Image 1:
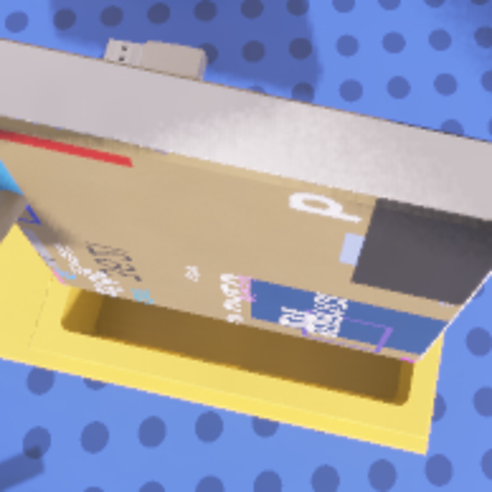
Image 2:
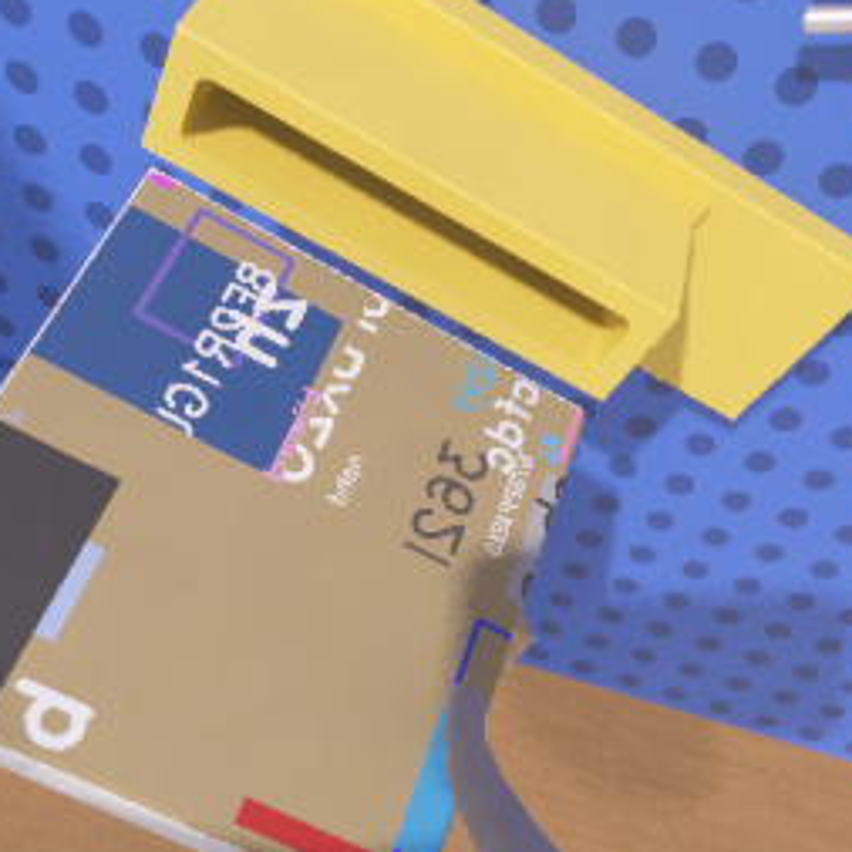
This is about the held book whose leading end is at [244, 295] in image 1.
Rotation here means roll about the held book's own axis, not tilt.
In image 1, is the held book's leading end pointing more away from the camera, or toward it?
Away
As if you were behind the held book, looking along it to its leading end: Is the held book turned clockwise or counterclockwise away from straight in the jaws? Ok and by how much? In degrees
Clockwise, 14°
